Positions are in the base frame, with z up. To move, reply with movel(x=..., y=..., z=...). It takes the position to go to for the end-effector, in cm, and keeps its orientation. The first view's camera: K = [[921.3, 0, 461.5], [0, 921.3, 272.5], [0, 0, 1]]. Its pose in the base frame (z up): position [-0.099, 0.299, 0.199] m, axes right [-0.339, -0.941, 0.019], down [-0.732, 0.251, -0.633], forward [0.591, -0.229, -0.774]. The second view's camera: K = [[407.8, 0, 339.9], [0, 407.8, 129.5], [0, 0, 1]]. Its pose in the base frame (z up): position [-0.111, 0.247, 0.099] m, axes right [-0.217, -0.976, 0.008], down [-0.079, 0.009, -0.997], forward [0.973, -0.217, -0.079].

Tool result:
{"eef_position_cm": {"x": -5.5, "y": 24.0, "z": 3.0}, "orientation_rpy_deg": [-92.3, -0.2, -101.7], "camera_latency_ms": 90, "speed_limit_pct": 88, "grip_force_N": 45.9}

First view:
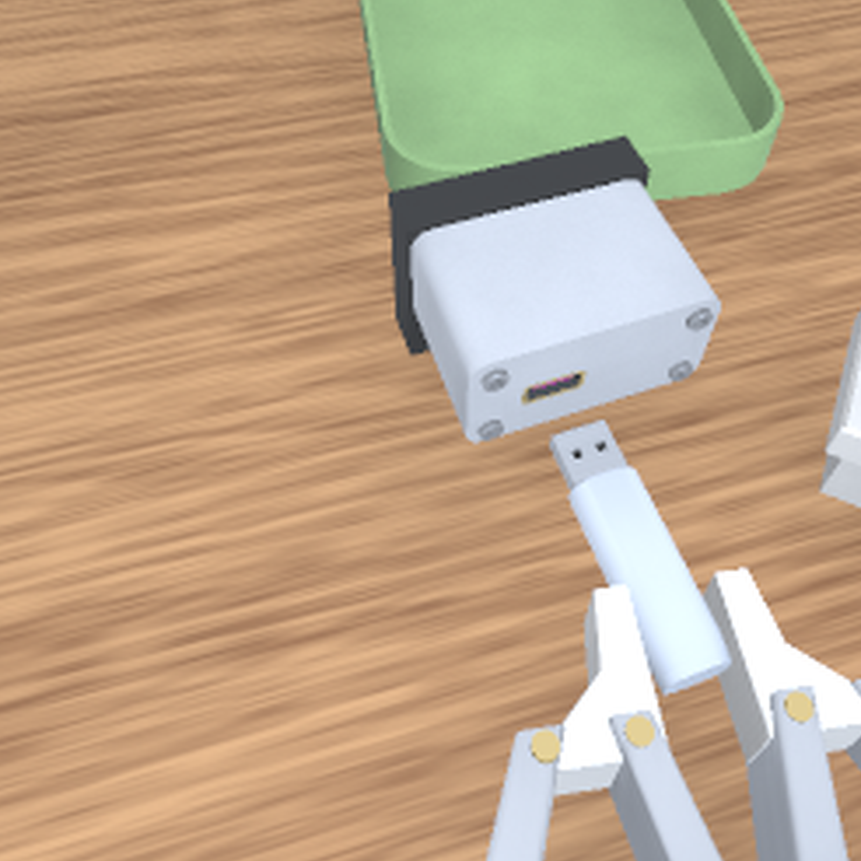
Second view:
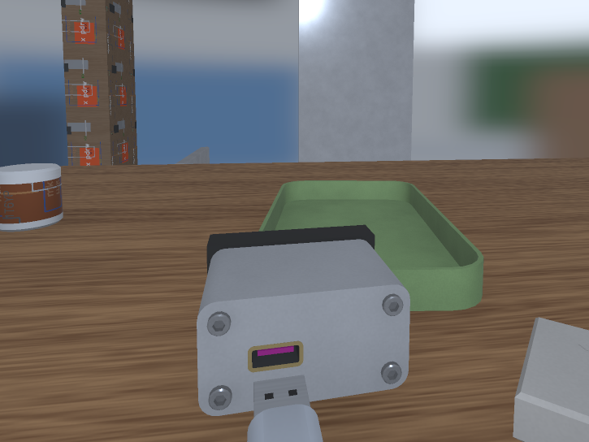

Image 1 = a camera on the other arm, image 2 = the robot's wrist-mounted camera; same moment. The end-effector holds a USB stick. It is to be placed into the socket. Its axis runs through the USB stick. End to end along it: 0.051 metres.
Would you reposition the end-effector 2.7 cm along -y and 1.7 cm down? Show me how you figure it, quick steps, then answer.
Now at {"x": -5.5, "y": 24.0, "z": 3.0}
Move by {"x": 0.0, "y": -2.7, "z": -1.7}
x: -5.5 + 0.0 = -5.5
y: 24.0 - 2.7 = 21.3
z: 3.0 - 1.7 = 1.3
Answer: movel(x=-5.5, y=21.3, z=1.3)
